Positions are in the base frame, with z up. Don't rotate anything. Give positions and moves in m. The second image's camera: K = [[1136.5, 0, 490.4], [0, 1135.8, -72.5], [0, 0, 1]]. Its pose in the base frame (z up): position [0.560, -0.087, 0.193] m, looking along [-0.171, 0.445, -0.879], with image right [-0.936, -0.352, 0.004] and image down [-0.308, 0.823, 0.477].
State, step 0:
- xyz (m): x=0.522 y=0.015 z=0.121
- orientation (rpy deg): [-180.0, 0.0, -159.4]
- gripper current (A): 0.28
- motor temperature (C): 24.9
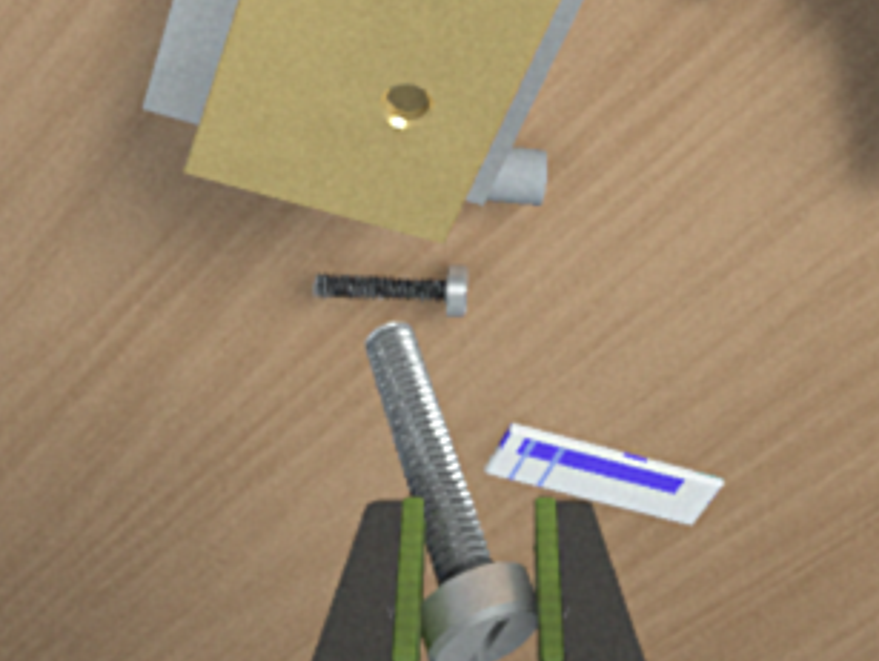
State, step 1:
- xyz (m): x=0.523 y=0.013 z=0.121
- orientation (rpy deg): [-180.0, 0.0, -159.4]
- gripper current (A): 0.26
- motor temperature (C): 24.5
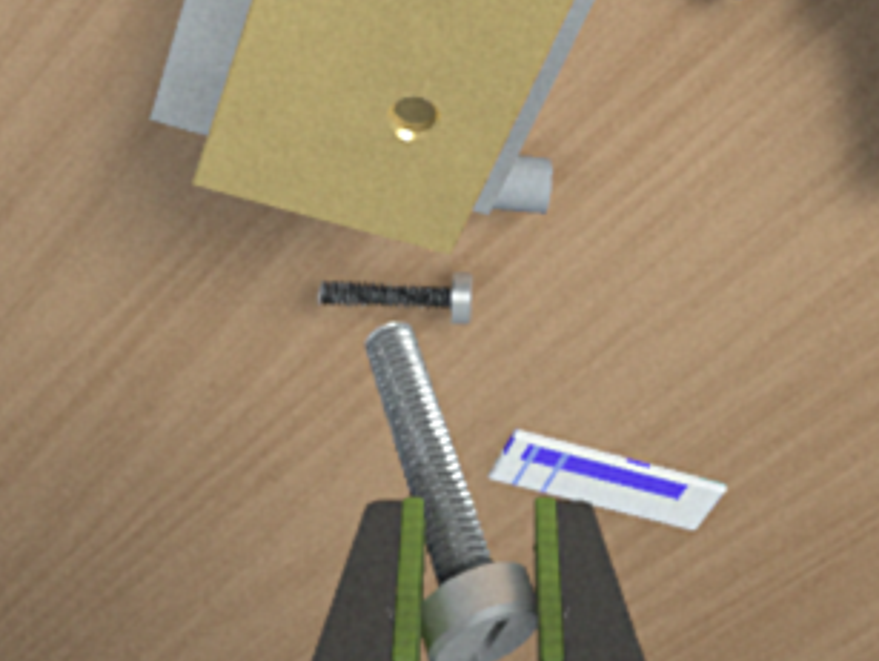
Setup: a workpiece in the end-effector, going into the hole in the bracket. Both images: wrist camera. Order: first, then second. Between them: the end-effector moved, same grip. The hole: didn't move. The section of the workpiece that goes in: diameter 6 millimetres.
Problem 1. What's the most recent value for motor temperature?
24.5 C
